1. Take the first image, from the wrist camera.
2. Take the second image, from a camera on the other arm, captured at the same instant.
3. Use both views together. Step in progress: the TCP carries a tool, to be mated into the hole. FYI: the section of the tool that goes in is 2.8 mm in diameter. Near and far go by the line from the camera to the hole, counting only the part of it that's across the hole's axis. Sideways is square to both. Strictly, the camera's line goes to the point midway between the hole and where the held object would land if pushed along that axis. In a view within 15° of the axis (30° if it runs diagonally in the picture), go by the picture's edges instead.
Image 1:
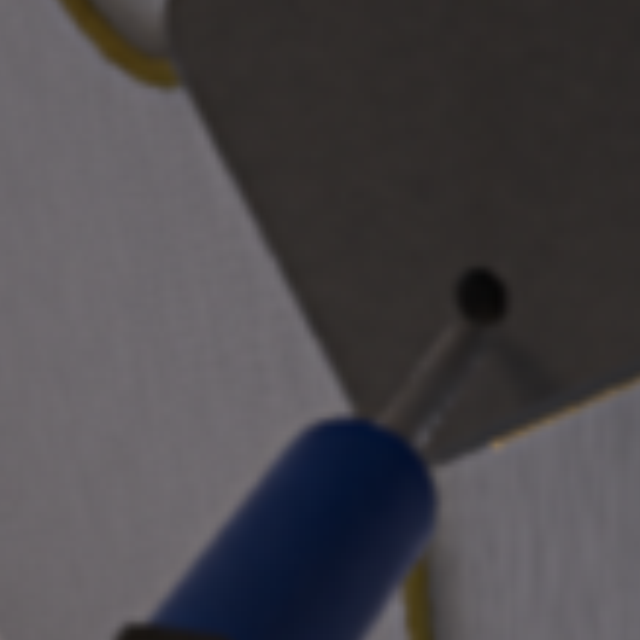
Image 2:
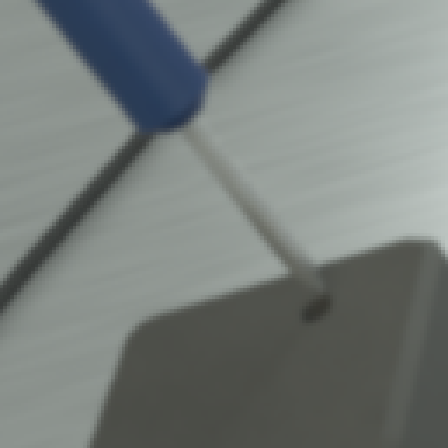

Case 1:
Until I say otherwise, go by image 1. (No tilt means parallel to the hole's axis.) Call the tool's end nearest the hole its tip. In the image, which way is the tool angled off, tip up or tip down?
Tip up
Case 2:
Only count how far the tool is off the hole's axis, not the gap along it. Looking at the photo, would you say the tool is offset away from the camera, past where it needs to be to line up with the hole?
Yes
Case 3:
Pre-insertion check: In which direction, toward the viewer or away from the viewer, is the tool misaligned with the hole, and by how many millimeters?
Away from the viewer, 1.1 mm
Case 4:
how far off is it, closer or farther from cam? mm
farther, 1.1 mm
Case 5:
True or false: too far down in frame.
True
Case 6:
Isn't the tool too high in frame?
No
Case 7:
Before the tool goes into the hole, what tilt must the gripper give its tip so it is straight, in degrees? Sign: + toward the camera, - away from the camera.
+7°
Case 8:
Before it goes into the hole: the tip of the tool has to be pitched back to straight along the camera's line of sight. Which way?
Toward the lens
